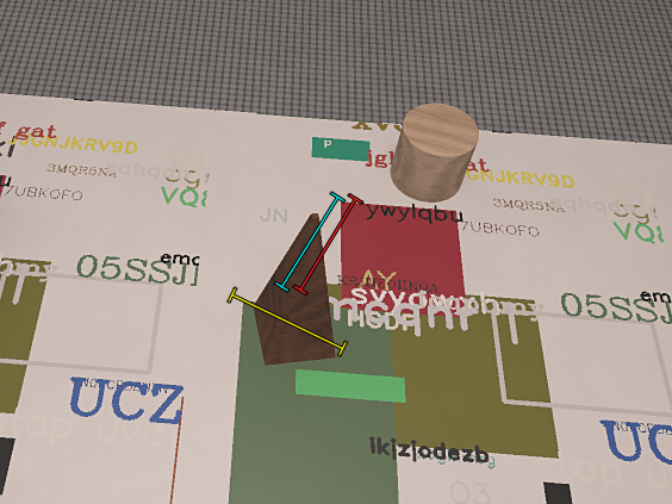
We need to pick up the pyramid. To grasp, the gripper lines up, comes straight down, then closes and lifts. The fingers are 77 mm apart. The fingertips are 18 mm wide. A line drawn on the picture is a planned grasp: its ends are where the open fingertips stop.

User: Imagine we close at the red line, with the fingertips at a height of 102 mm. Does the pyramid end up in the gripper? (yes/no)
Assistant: no
